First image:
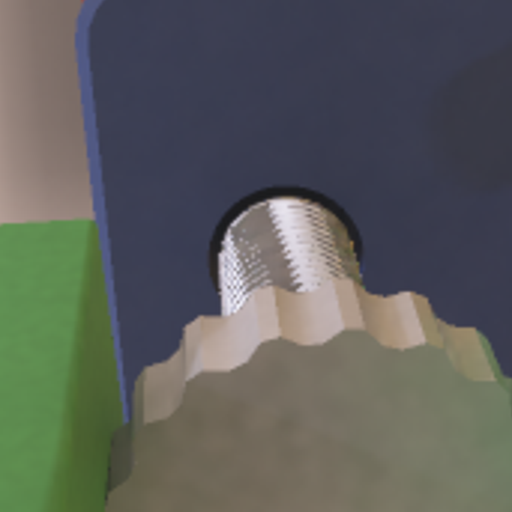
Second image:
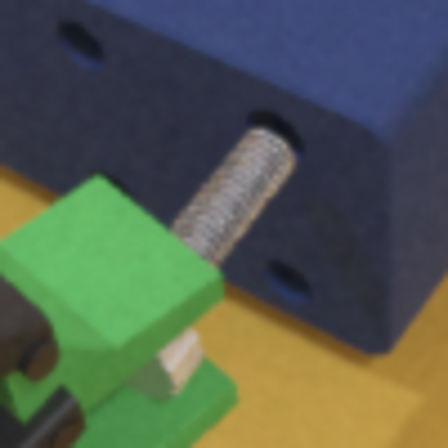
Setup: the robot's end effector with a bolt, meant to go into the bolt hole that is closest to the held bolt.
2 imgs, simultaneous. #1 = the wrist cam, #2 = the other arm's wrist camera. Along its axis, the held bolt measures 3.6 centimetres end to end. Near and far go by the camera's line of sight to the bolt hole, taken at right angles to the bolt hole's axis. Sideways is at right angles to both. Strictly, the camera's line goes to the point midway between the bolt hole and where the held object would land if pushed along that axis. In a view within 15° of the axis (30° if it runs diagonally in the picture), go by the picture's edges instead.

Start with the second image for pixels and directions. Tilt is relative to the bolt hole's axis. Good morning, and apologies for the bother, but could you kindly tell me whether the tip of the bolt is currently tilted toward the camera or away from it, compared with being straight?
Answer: Toward
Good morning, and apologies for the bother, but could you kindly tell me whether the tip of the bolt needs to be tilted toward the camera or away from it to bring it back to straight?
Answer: Away
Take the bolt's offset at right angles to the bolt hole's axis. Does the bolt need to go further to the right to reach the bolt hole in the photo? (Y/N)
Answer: N
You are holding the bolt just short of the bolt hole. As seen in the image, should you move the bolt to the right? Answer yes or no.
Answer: No
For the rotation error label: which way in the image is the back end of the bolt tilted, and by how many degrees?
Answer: Right, 2°
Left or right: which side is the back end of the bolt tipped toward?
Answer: Right
